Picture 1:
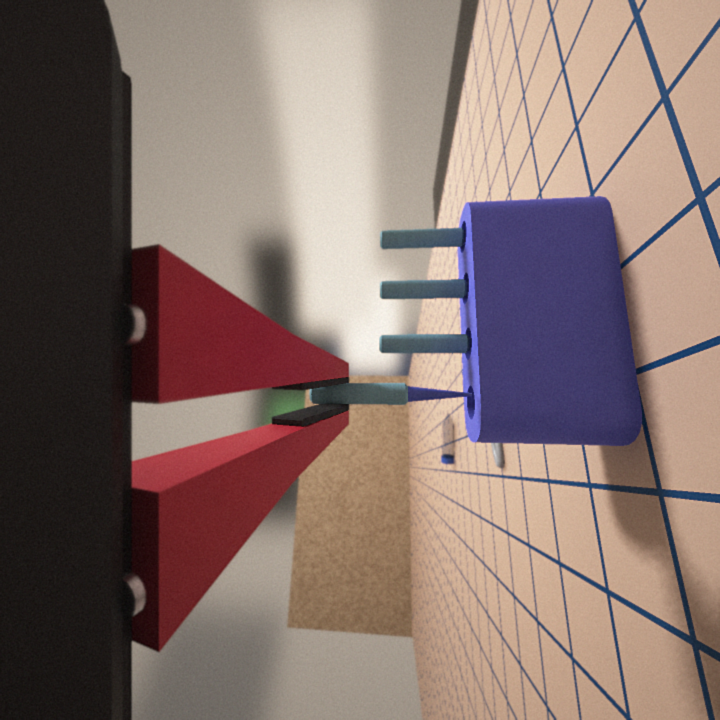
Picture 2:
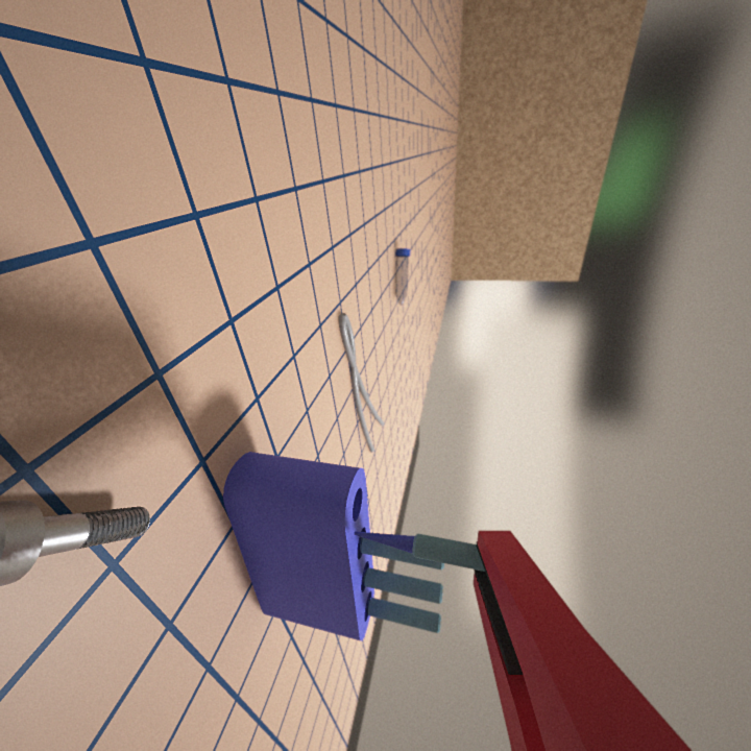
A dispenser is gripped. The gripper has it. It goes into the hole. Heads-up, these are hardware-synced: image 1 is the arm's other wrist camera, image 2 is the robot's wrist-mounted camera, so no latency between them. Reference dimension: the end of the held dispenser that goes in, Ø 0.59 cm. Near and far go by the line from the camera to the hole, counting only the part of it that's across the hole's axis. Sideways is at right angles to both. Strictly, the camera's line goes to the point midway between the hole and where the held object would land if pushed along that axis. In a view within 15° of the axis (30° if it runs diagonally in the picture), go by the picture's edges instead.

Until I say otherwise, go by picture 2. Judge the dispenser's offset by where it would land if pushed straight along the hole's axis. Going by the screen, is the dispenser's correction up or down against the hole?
The correction is up on the screen.
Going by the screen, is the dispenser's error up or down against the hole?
The error is down on the screen.
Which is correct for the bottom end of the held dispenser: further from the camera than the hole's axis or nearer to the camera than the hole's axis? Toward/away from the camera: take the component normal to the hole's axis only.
Nearer
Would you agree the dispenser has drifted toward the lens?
Yes
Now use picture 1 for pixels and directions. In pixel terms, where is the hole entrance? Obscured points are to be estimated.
(470, 402)
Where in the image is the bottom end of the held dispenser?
(471, 394)
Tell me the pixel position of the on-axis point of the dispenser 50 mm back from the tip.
(334, 393)
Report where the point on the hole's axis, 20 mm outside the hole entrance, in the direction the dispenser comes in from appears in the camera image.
(419, 401)
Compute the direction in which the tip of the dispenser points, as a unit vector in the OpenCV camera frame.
[1.00, 0.00, -0.10]
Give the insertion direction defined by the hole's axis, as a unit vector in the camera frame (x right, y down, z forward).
[1.00, 0.00, -0.10]
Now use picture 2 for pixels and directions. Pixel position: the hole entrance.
(357, 504)
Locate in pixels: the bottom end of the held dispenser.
(354, 533)
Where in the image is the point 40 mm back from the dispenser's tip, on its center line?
(461, 554)
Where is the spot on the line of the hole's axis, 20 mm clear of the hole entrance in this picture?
(405, 512)
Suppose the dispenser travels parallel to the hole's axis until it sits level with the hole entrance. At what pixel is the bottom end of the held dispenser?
(348, 531)
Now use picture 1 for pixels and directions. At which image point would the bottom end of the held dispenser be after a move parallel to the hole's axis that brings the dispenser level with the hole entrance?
(478, 394)
